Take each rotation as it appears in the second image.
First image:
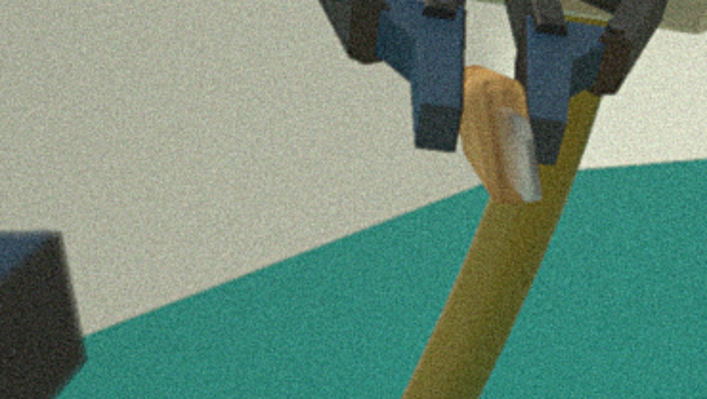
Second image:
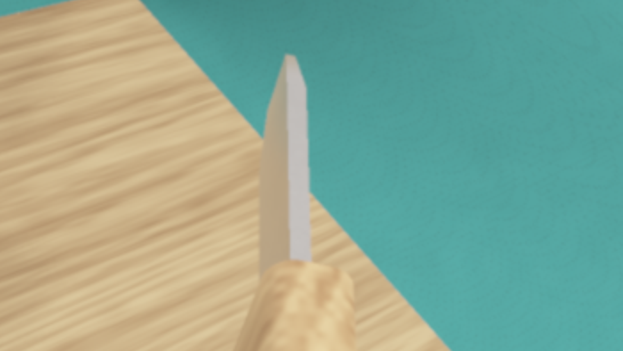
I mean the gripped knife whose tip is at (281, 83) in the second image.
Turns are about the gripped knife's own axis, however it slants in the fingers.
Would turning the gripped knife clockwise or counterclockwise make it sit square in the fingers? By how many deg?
16° counterclockwise
